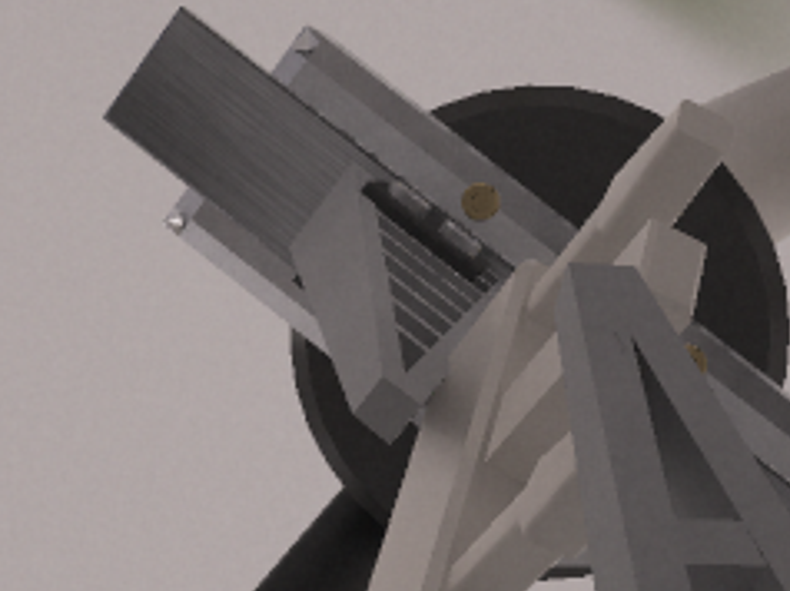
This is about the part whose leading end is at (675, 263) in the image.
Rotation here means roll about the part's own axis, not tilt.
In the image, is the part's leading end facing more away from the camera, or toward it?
Toward
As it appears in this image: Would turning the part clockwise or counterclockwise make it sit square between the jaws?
Clockwise
